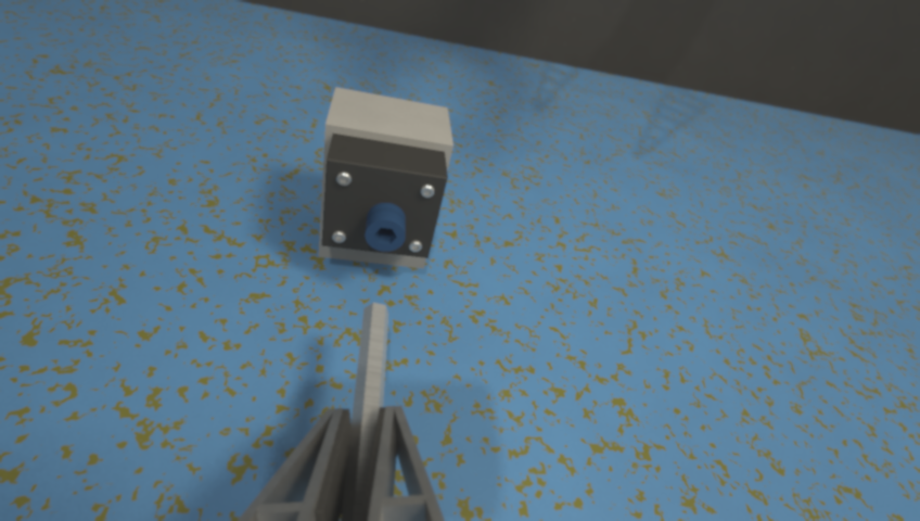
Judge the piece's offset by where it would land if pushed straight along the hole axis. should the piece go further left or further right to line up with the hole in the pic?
further right
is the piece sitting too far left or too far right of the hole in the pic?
too far left
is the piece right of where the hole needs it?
no
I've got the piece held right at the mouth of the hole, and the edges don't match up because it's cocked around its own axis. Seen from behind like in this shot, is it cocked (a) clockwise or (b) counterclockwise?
a
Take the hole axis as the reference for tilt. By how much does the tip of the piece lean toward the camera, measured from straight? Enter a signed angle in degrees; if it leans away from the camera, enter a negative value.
2°
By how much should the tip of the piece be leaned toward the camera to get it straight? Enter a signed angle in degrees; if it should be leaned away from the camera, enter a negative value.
-2°
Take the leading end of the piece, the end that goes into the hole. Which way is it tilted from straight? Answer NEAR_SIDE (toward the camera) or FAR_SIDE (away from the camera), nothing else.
NEAR_SIDE
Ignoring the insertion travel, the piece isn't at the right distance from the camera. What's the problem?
It's too far from the camera.
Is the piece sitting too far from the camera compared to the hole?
Yes
